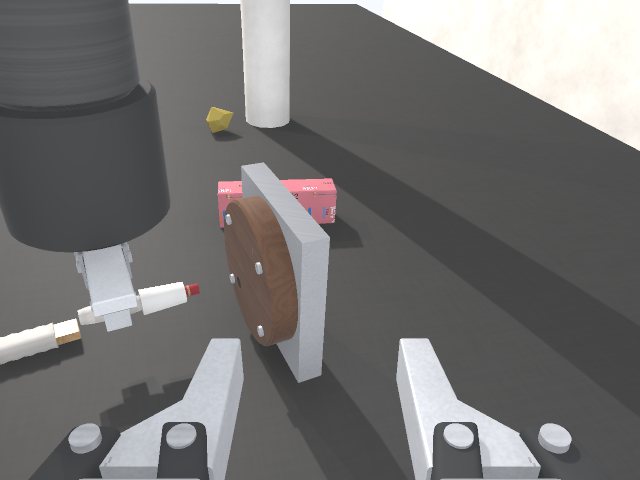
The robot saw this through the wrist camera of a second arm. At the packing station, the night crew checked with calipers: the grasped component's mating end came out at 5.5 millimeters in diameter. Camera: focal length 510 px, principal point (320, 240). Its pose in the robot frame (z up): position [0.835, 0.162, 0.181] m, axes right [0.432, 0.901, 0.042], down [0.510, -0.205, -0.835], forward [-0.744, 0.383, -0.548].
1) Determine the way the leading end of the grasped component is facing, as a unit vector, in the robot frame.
[-0.01, 1.00, 0.00]
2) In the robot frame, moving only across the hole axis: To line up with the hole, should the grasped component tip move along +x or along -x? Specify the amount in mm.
+x, 3.2 mm
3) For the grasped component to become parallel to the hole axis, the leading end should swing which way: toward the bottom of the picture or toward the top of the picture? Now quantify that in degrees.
0 degrees
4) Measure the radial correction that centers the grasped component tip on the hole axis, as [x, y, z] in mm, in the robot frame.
[3.2, 0.0, -0.1]
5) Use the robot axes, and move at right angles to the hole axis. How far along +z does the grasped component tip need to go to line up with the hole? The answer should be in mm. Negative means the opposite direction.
-0.1
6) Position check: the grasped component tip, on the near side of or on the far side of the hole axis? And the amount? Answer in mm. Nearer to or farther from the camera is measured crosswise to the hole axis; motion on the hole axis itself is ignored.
Can't tell exactly from this view: somewhere between 5.0 mm to the near side and 5.0 mm to the far side. I'd look again from closer, or from another side.
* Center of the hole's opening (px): (238, 282)
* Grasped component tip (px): (198, 288)
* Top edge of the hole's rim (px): (237, 277)
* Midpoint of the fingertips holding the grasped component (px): (116, 314)
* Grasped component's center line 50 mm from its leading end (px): (94, 313)
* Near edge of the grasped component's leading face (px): (199, 288)
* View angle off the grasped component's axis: 81 degrees
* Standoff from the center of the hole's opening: 20.8 mm
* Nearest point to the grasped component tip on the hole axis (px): (200, 292)
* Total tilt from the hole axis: 0 degrees
